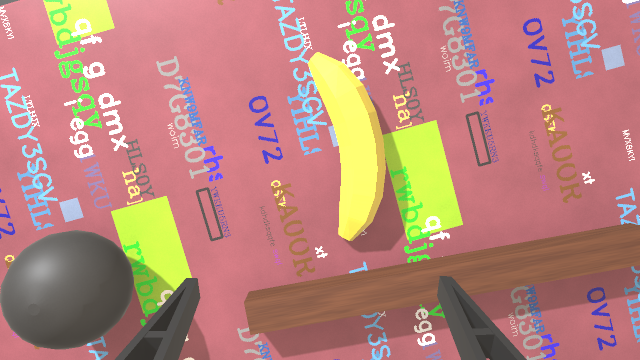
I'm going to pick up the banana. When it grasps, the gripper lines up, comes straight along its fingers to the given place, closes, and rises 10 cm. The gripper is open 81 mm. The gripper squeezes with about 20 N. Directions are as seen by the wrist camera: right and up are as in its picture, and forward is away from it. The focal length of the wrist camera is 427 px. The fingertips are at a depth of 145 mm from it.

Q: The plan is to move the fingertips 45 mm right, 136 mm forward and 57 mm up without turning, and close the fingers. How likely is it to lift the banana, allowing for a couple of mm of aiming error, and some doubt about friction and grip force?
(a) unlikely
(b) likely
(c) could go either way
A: b

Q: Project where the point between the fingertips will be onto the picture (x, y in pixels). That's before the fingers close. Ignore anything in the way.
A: [387, 148]

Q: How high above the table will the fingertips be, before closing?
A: 8 mm

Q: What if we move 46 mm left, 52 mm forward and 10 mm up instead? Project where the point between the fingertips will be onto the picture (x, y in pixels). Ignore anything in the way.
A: [219, 237]

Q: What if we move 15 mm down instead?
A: [318, 330]
